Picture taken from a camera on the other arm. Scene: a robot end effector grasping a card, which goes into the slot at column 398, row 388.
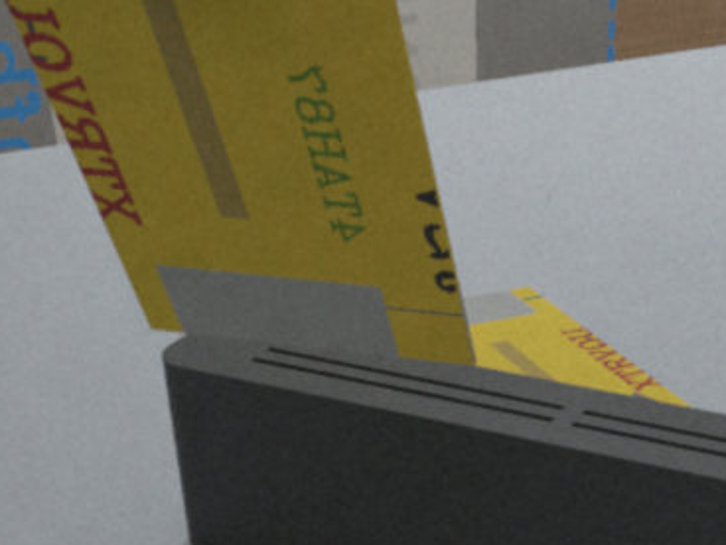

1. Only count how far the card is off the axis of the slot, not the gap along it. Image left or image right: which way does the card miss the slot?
Image left

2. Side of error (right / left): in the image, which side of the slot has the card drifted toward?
Left

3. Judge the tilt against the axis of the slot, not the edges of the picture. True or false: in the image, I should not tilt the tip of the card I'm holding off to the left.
False

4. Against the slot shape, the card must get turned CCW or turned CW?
CW

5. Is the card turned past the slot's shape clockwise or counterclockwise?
counterclockwise

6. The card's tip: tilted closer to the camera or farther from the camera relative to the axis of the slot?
Farther

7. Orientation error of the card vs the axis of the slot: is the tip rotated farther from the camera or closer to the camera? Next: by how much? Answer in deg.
Farther, 17°

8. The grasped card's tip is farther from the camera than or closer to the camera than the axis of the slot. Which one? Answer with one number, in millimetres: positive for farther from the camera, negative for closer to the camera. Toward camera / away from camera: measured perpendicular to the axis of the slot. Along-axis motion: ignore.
-8.1

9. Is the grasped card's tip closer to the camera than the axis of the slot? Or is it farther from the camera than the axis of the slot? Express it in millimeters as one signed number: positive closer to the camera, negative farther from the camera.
8.1
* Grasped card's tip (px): [309, 346]
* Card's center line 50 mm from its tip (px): [207, 41]
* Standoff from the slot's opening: 11.2 mm
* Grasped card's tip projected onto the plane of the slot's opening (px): [315, 413]
